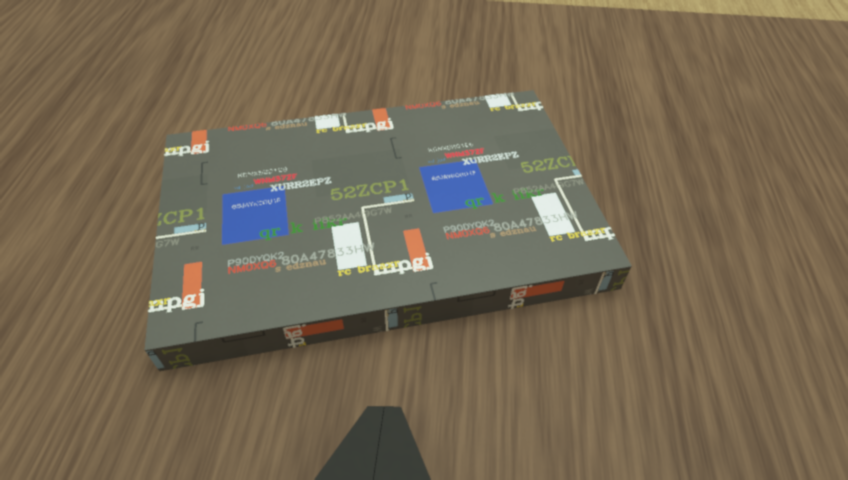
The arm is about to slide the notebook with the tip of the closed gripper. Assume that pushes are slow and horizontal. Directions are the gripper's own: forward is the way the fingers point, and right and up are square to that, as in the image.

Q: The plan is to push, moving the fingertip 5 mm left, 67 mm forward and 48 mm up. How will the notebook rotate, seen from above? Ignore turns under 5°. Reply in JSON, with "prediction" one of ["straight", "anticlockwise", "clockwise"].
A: {"prediction": "straight"}
